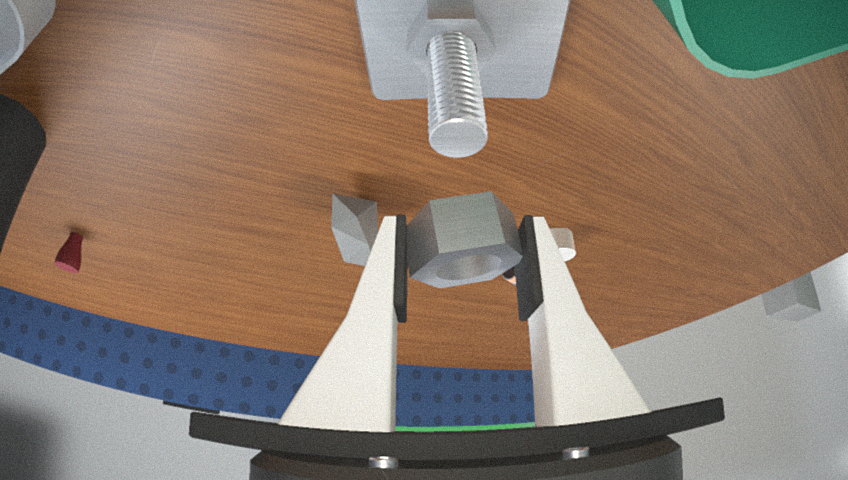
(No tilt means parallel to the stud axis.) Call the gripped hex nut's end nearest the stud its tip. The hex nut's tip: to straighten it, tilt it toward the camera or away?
Away, by 3.3°.

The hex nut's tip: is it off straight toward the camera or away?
Toward, by 3.3°.

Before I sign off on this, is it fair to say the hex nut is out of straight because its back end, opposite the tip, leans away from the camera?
Yes

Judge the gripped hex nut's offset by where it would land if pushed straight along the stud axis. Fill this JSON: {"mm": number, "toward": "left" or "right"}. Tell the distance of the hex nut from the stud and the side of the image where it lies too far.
{"mm": 1.1, "toward": "left"}

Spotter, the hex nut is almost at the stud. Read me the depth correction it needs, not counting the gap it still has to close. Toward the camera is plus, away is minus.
+11.3 mm

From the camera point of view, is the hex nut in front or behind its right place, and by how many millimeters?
Behind, 11.3 mm

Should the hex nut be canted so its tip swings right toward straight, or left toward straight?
Right
